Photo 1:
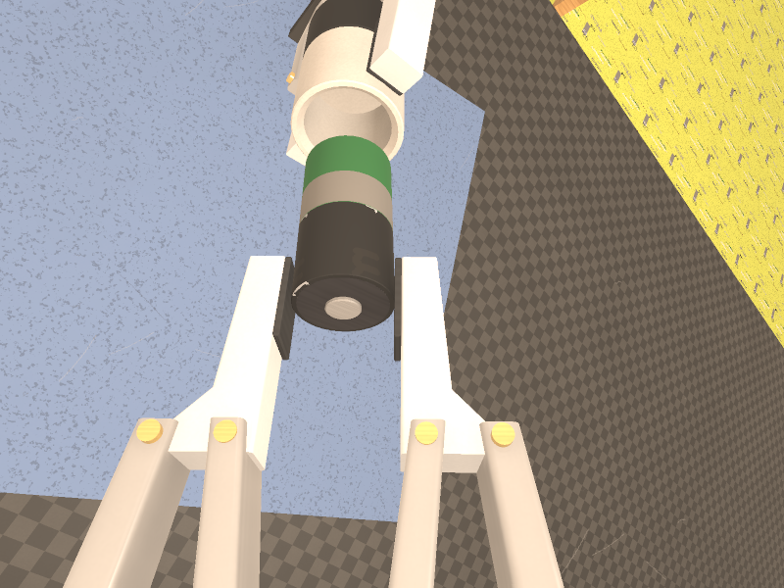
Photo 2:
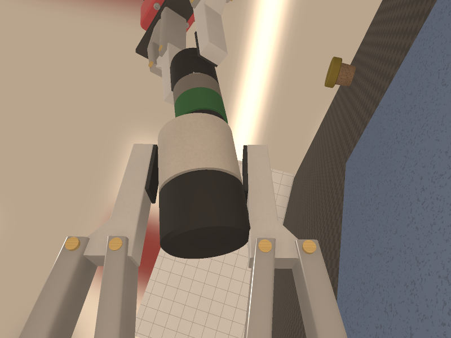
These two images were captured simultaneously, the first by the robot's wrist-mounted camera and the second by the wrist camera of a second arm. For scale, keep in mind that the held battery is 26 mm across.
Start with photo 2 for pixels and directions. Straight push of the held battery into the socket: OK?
No. Shift the held battery 4.0 mm to the left and 4.0 mm toward the viewer. Then guide it straight in.
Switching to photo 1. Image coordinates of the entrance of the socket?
(347, 131)
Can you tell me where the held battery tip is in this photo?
(348, 169)
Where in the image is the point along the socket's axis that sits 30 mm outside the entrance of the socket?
(340, 202)
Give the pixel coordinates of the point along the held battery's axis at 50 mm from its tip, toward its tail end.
(343, 306)
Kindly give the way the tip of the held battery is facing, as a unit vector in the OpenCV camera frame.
[-0.03, -0.82, 0.57]
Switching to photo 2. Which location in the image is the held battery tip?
(202, 127)
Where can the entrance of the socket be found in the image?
(195, 139)
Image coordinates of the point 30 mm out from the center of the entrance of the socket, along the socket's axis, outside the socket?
(190, 95)
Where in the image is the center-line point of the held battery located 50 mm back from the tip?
(192, 67)
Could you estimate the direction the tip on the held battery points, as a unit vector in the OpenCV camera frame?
[0.17, 0.80, -0.57]
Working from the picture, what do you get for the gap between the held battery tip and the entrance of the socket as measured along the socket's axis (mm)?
10.6 mm
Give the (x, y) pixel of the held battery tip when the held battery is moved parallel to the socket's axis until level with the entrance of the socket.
(204, 143)
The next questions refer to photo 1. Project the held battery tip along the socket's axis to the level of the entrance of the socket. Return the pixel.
(350, 146)
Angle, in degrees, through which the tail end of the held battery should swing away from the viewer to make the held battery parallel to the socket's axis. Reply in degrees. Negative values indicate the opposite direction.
0
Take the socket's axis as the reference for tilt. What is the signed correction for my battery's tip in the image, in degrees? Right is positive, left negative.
2°
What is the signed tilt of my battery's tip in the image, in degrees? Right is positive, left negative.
-2°
